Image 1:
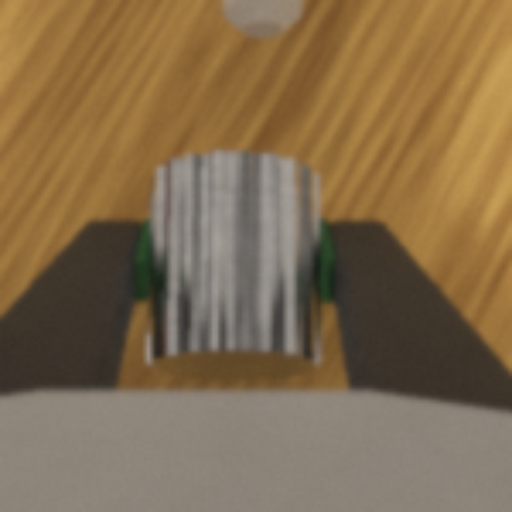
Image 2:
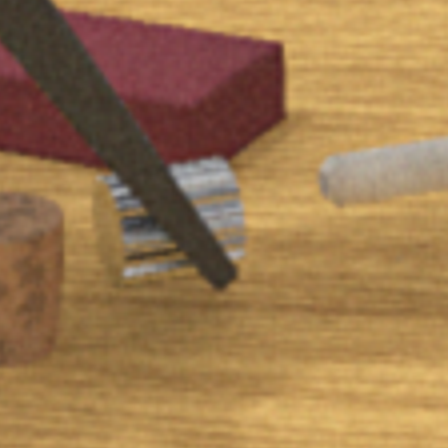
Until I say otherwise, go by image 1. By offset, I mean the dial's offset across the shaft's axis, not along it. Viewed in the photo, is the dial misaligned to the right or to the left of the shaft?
Left
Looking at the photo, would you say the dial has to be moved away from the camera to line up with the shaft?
No
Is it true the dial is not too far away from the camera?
No
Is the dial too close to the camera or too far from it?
Too far
